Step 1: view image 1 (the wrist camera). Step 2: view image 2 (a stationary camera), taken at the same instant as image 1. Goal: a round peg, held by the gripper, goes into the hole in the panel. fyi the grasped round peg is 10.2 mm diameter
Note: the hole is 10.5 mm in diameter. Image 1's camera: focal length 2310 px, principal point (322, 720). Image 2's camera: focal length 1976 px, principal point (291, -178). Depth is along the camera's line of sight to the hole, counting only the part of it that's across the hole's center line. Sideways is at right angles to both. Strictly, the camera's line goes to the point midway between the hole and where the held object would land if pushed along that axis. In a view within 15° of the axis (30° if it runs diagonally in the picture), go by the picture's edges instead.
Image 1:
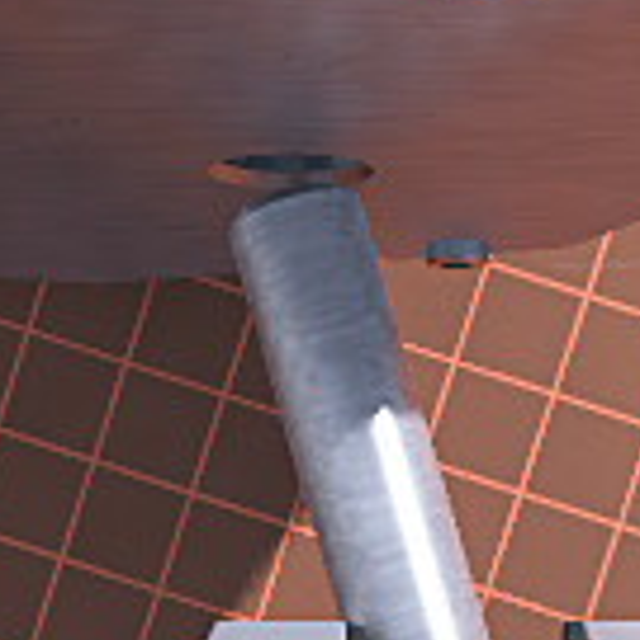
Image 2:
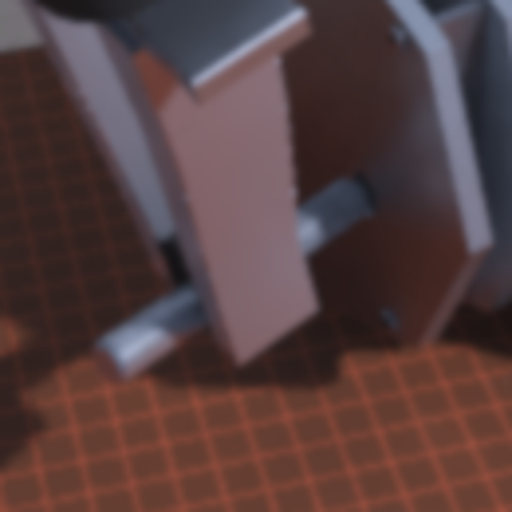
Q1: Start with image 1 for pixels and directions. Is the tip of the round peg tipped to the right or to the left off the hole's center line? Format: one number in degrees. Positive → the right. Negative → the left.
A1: -16

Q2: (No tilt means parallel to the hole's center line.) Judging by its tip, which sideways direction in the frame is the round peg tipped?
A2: Left

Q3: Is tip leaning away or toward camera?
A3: away
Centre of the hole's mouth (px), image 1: (290, 172)
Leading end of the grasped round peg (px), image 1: (290, 204)
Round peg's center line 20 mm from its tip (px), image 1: (363, 455)
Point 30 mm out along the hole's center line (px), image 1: (290, 571)
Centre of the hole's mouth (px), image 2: (362, 192)
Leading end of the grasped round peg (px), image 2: (353, 196)
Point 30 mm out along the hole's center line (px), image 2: (257, 240)
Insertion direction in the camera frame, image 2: [0.83, -0.28, 0.48]
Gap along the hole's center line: 2 mm
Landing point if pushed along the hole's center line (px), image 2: (362, 192)
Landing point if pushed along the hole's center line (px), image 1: (290, 172)

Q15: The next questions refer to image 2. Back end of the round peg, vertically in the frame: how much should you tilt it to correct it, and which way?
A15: 7°, up

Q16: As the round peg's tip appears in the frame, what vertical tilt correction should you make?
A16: Tip tilted down
